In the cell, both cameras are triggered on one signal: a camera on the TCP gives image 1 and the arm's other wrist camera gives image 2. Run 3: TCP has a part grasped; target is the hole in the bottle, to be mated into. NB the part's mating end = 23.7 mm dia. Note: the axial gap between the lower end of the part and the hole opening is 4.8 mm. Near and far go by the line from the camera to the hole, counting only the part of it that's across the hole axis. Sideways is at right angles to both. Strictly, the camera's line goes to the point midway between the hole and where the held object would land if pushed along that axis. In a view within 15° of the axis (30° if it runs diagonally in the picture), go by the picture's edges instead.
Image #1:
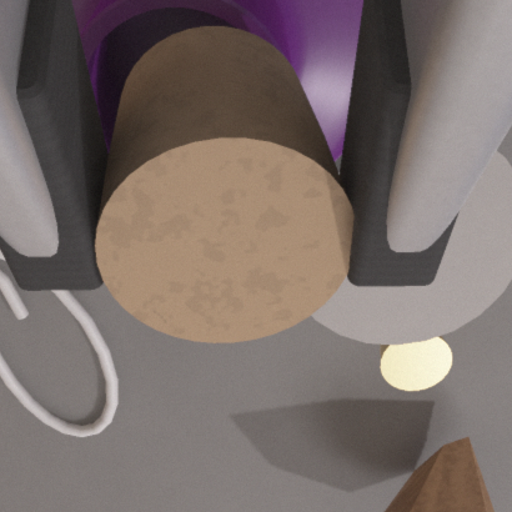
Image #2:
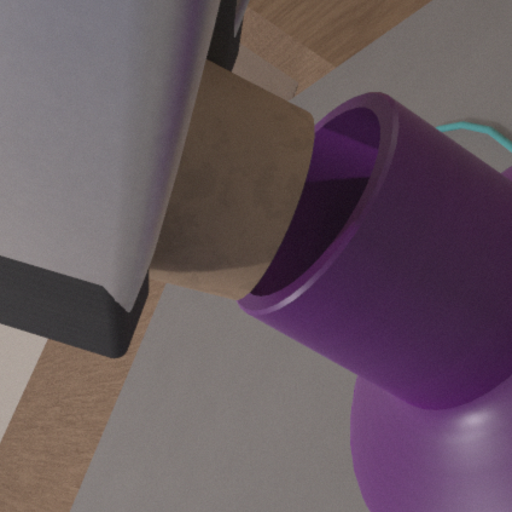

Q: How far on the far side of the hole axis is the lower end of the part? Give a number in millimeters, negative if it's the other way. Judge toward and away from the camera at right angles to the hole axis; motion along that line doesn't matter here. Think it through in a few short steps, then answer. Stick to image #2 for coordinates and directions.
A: Image #2: leading end at (267, 206), hole at (304, 201)
Image #1: leading end at (213, 116), hole at (180, 113)
Let g be the gap along the axis, d the offset away from image #2's camera, and s the offset downward in image #2
s ≈ 2.6 mm
In image #2 it looks 3.1 mm out along the axis: 0.93 g + 0.38 d - 0.01 s = 3.1
In image #1 it looks -0.4 mm out along the axis: 0.34 g + 0.86 d + 0.39 s = -0.4
Solving: g = 4.8 mm, d = -3.5 mm
So: -3.5
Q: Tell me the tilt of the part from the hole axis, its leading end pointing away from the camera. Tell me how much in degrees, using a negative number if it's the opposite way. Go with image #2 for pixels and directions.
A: -6
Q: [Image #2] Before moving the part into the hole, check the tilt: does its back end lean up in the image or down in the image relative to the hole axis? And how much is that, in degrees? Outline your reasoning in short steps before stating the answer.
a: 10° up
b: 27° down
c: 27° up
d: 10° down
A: Leading end at (267, 206)
10 mm back along its center line: (182, 174)
If it were straight, that would be at (191, 160)
The difference has a component of 17.5 px down in the image
At about 9.6 px/mm, that's 17.5 / 9.6 = 1.8 mm
Its back end leans asin(1.8 / 10) = 10° that way, so its leading end points up in the image
So: d
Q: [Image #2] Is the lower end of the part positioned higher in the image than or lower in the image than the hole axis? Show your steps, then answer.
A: Leading end at (267, 206), hole at (304, 201)
Gap along the axis ≈ 4.8 mm
Pushed straight in, it lands at (302, 228)
Its miss has a component of 23.5 px down in the image
Scale that way ≈ 9.13 px/mm
Offset = 23.5 / 9.13 = 2.6 mm
So: lower
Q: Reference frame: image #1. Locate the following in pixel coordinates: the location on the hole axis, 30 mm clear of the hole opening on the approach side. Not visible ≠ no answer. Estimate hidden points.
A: (159, 226)
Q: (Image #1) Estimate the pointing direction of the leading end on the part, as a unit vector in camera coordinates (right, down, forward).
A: [-0.09, -0.75, 0.66]
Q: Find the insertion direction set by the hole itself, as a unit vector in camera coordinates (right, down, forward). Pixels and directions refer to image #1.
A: [-0.01, -0.60, 0.80]
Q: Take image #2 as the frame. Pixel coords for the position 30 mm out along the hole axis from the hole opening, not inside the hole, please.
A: (75, 59)
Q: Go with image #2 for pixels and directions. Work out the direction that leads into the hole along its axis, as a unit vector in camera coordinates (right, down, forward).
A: [0.85, 0.45, 0.28]
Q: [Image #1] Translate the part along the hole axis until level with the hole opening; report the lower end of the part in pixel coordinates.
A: (214, 102)
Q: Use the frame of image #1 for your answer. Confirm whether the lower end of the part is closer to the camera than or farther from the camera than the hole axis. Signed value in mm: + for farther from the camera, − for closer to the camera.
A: -2.0
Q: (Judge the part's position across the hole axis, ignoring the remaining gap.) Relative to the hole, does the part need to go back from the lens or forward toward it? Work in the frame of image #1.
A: Back from the lens, 2.0 mm.
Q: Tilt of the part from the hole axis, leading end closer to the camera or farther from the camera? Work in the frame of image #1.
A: closer
